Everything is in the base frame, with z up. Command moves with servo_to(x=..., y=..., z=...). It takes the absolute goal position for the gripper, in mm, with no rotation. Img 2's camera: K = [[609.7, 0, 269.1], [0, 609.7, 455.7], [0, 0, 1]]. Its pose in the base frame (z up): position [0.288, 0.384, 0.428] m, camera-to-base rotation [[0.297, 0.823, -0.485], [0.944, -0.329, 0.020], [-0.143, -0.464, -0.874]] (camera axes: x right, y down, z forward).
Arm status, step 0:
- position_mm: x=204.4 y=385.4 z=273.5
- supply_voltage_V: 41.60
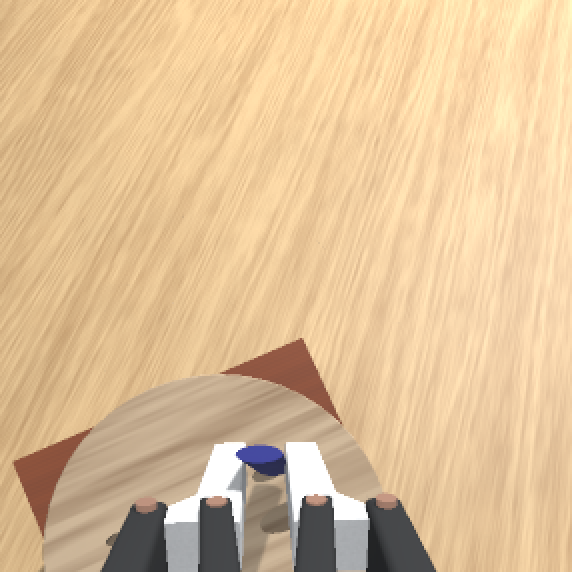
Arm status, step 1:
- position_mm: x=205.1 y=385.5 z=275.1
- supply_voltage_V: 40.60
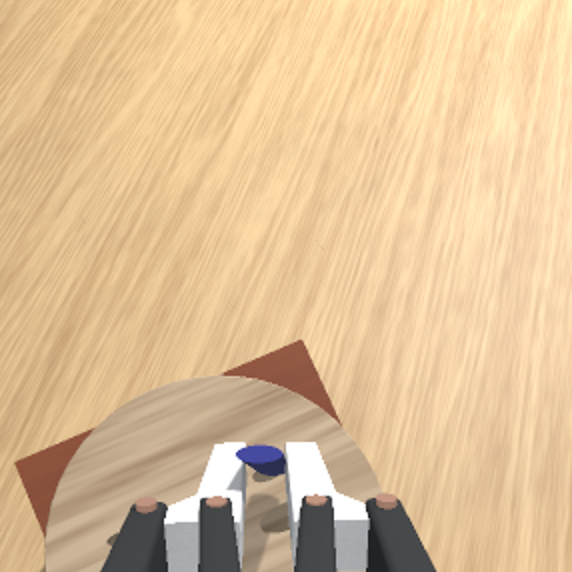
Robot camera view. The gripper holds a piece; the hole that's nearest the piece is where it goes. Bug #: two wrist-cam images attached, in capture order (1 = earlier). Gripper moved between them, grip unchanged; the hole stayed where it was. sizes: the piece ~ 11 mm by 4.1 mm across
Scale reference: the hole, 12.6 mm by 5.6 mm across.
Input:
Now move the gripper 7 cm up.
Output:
servo_to(x=205.1, y=385.5, z=345.1)

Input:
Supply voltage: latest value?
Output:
40.60 V
